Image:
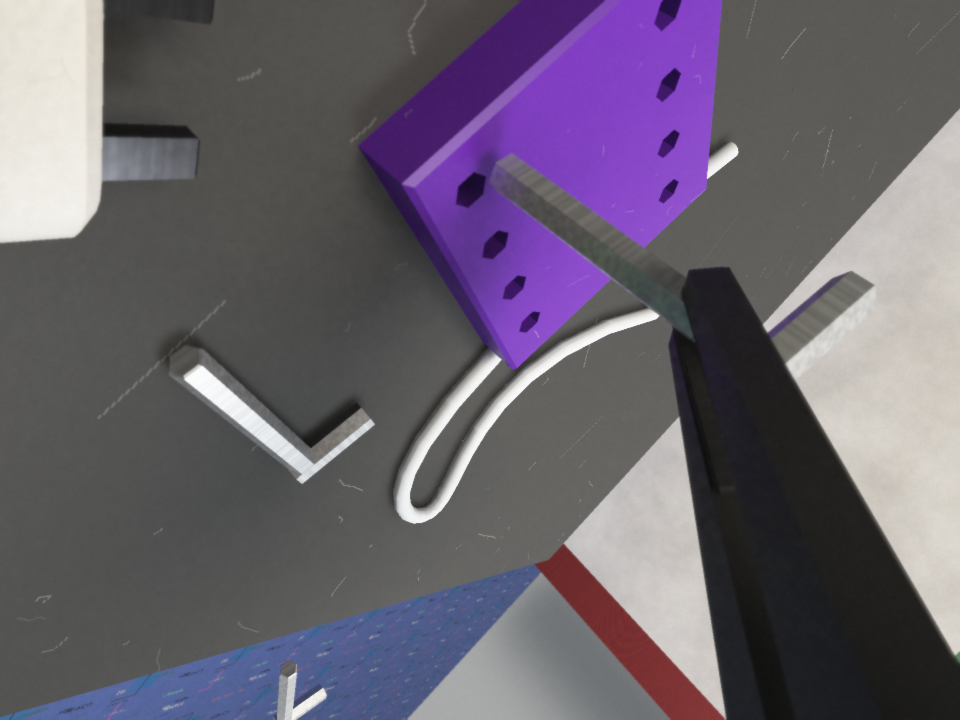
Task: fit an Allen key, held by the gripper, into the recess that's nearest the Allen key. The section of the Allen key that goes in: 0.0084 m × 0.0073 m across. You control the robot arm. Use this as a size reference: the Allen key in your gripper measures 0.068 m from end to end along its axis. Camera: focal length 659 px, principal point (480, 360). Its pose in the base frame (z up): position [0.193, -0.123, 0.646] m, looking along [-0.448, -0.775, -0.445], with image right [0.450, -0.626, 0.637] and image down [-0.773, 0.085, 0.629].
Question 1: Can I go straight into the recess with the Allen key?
No. Turn the Allen key 15 degrees anticlockwise, as seen from its back end. Shift the Allen key 0.70 cm toward the bottom of the picture and 0.20 cm away from the viewer. Then slide it straight in.
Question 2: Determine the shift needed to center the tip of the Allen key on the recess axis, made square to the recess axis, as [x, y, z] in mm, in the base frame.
[-7.3, 0.1, 0.0]
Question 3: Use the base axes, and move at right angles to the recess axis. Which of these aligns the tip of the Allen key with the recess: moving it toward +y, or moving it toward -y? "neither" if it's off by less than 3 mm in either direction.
neither
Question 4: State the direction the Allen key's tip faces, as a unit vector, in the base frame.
[-0.02, -0.03, -1.00]
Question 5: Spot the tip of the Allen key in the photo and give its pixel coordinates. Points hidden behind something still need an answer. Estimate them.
(502, 171)
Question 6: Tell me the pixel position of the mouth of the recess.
(471, 190)
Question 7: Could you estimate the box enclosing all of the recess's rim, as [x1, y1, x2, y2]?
[455, 172, 485, 207]
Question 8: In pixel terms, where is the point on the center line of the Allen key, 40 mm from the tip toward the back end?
(651, 281)
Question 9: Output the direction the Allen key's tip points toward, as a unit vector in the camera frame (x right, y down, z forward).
[-0.63, -0.62, 0.48]
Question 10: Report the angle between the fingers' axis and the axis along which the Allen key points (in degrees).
36 degrees
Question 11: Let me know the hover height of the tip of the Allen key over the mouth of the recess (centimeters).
0.50 cm
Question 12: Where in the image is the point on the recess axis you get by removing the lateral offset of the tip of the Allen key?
(486, 202)
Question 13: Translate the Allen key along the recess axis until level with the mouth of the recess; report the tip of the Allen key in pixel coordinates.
(486, 159)
